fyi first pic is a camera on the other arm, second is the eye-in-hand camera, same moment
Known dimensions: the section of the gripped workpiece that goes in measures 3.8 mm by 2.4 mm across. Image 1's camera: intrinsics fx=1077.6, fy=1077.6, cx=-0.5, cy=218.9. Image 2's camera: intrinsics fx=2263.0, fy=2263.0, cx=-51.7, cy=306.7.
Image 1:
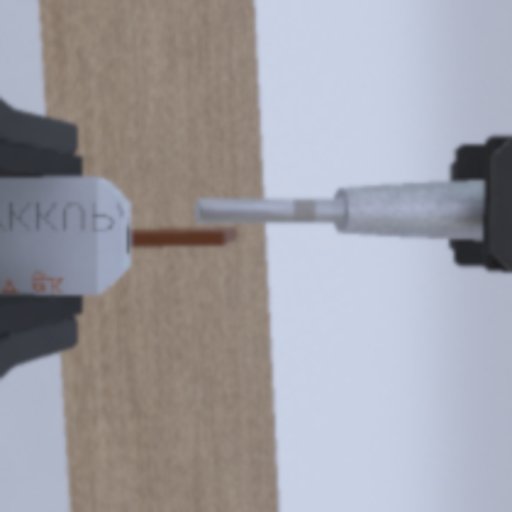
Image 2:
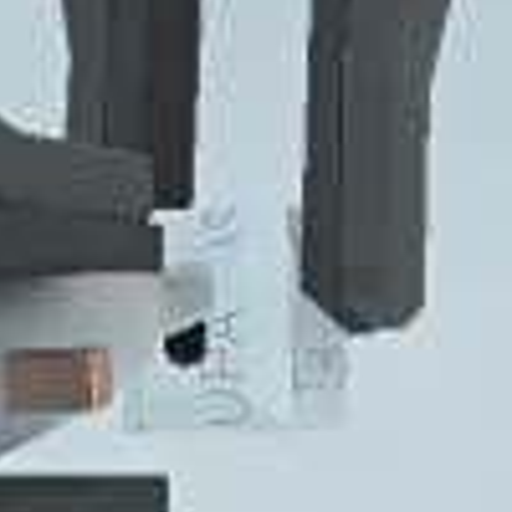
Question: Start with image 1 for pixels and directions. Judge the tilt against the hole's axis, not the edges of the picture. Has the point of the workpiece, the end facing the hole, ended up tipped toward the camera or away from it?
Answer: Toward the camera
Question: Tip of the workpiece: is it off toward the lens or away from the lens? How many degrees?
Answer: Toward the lens, 7.2°
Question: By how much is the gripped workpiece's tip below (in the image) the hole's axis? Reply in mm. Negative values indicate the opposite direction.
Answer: -3.1
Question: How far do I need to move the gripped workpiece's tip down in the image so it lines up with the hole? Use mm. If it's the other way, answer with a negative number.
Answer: 3.1
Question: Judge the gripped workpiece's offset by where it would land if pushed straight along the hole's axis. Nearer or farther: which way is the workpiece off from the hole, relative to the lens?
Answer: Nearer
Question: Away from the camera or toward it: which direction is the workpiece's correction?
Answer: Away from the camera.
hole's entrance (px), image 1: (127, 240)
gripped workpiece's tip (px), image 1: (197, 210)
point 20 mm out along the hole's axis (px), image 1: (324, 241)
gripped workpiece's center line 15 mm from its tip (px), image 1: (347, 210)
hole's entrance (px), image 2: (184, 335)
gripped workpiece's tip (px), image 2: (195, 290)
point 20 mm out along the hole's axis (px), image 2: (77, 336)
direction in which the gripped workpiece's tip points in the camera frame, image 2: [0.39, -0.12, 0.91]
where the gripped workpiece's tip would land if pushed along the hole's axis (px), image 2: (229, 292)
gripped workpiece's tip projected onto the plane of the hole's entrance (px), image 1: (125, 210)
